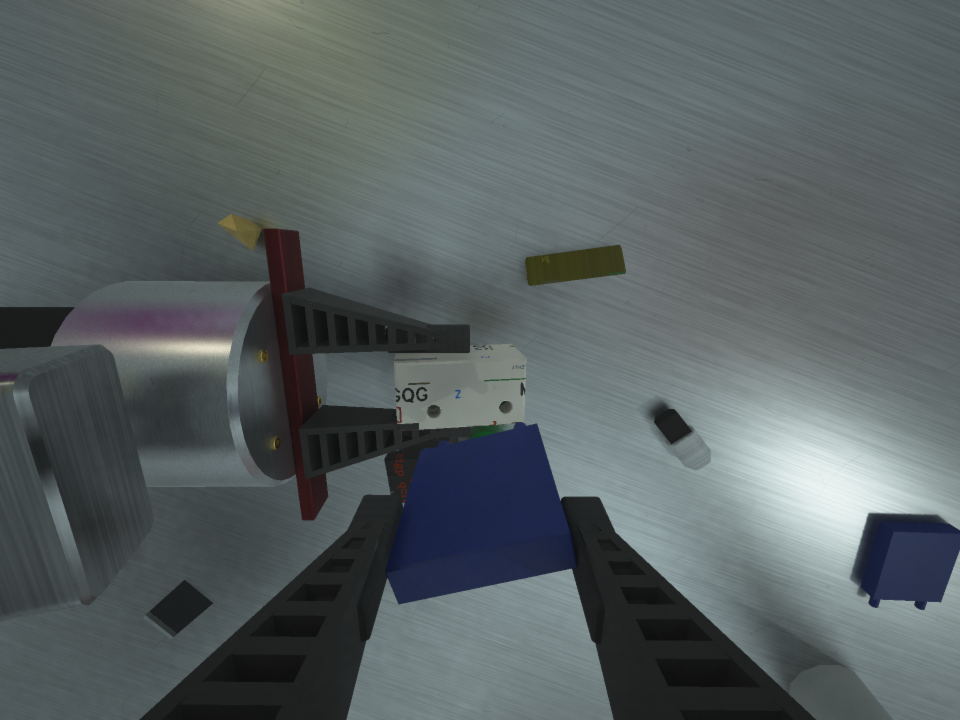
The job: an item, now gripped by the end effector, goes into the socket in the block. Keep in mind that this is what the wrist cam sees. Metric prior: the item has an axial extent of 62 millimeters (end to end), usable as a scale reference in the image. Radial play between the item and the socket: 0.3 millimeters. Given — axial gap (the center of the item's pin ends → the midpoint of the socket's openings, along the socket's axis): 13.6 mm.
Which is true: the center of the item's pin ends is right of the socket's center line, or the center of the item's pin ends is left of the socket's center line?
Right

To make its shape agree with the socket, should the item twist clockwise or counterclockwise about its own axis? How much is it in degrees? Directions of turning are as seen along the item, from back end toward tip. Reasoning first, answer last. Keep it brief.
Across its tip, its midline runs from (438, 446) to (526, 425)
Matched to the socket, that would run from (436, 436) to (527, 436)
So it's rolled about 15° counterclockwise
Answer: 15° clockwise

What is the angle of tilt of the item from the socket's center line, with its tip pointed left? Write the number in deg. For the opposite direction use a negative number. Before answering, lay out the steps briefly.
Tip at (481, 436)
50 mm back along its center line: (481, 532)
If it were straight, that would be at (515, 528)
The difference has a component of 33.8 px left
At about 4.16 px/mm, that's 33.8 / 4.16 = 8.1 mm
Its back end leans asin(8.1 / 50) = 9° that way, so its tip points right
Answer: -9

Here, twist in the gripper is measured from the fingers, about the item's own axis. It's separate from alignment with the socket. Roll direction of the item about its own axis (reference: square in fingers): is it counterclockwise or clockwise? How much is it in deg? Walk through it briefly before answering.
Across its tip, its midline runs from (438, 446) to (526, 425)
Square in the fingers, that would run from (436, 436) to (527, 436)
So it's rolled about 15° counterclockwise
Answer: 15° counterclockwise

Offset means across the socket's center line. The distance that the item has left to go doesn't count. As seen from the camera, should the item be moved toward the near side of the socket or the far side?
near

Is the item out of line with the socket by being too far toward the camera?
No

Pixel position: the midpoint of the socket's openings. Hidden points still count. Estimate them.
(470, 409)

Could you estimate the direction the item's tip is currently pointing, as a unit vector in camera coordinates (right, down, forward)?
[0.01, -0.28, 0.96]

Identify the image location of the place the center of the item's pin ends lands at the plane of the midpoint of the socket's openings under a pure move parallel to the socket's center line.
(476, 421)

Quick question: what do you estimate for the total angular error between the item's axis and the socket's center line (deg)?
10
